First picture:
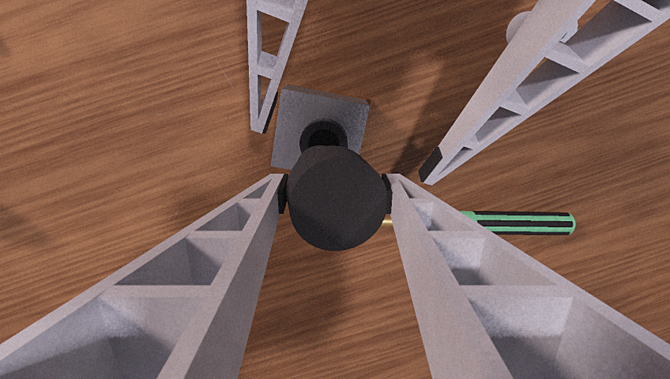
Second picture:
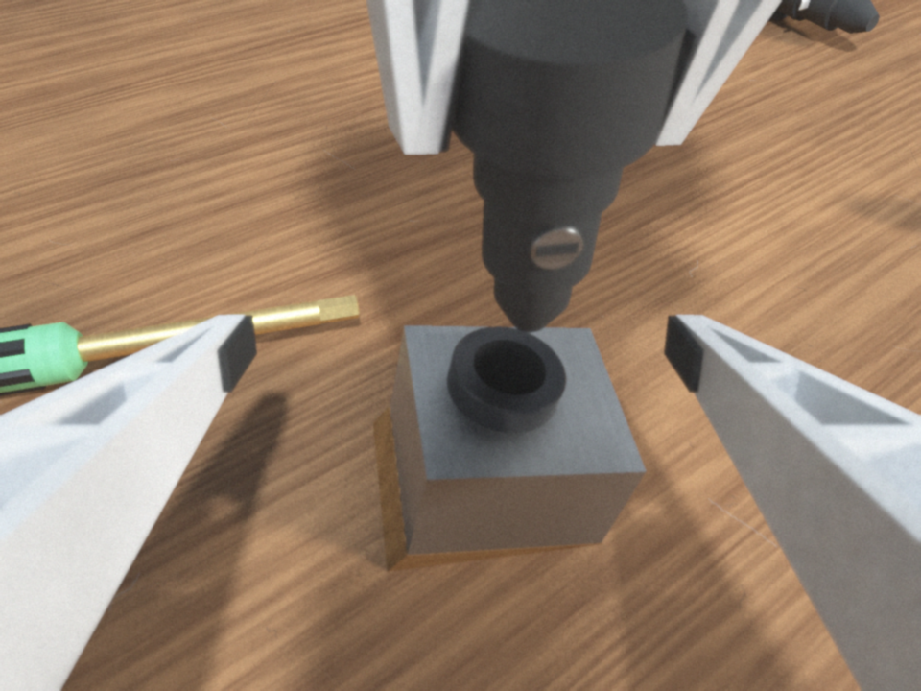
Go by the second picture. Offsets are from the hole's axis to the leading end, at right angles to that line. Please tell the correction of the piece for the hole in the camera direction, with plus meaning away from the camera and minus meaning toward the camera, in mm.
-6.2 mm
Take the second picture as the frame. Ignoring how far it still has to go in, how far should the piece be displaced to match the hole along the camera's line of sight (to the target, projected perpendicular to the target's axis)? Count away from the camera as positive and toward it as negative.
-6.2 mm
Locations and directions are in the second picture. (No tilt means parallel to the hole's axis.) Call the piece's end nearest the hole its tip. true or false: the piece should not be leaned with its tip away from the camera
true
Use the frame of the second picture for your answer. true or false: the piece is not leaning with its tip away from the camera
false
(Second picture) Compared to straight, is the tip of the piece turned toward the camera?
No
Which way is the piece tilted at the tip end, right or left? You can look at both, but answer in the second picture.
Right
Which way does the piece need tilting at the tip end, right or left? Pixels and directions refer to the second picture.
Left
